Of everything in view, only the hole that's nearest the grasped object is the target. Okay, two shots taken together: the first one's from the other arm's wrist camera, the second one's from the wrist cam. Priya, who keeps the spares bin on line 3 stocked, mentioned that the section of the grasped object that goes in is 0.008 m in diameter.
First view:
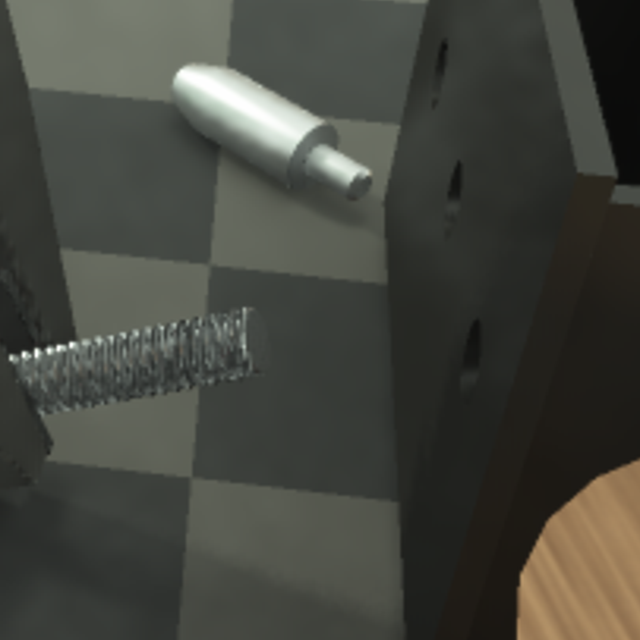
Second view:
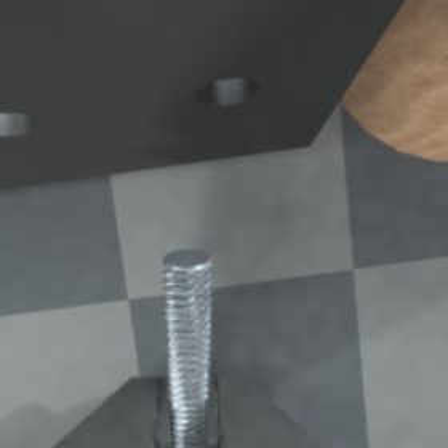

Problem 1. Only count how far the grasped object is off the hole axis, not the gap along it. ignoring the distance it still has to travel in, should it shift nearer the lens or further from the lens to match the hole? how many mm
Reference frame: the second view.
nearer the lens, 6.3 mm
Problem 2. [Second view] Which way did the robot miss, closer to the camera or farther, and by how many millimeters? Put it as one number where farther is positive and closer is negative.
+6.3 mm
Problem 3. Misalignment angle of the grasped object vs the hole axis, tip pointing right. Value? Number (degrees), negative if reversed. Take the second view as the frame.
8
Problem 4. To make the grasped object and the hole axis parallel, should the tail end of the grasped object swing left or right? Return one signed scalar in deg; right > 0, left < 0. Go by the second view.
8
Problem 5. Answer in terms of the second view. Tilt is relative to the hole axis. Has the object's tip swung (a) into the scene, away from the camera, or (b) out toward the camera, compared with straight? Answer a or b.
b
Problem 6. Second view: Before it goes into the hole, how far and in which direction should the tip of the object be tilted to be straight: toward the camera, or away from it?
26° away from the camera
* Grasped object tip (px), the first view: (258, 341)
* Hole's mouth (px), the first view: (470, 362)
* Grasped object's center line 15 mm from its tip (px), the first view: (133, 365)
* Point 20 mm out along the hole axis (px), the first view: (273, 340)
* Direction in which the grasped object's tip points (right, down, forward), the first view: [0.88, -0.14, -0.46]
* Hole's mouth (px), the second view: (227, 92)
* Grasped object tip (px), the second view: (187, 257)
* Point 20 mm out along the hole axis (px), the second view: (243, 239)
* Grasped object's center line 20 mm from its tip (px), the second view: (188, 364)
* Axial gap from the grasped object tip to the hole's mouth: 20.9 mm
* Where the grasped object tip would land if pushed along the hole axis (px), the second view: (170, 117)
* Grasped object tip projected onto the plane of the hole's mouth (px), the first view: (452, 363)
